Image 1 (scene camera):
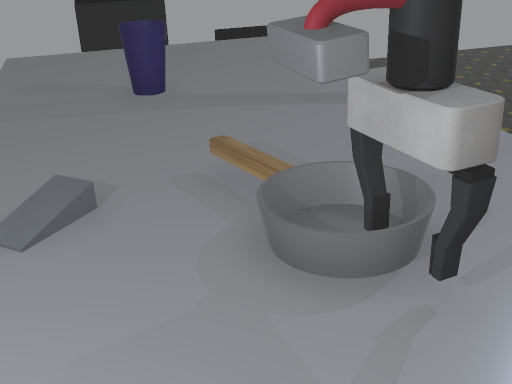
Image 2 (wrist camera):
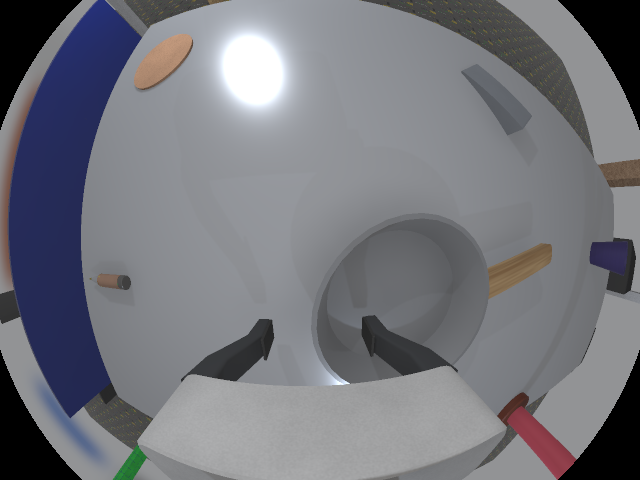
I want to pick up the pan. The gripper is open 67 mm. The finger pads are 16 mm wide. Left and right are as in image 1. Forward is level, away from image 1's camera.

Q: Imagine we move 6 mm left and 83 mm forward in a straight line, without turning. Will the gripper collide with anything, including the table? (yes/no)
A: yes
